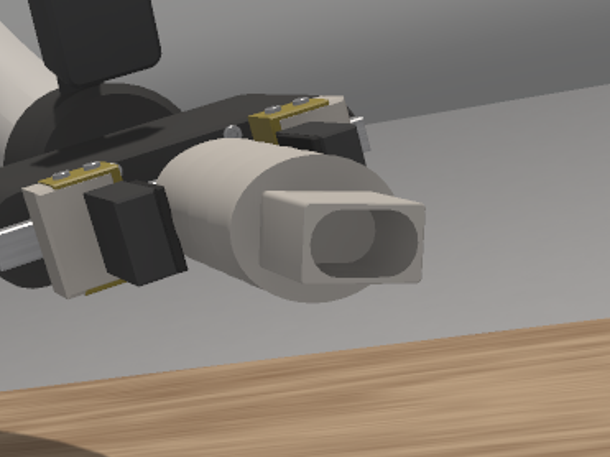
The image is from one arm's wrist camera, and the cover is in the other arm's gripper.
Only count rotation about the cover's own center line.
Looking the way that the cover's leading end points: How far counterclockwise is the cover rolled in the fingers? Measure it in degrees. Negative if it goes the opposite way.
18
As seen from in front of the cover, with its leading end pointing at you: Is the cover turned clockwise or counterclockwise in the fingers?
Clockwise
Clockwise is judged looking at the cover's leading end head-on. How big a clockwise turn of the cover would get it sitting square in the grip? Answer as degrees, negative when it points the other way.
-18
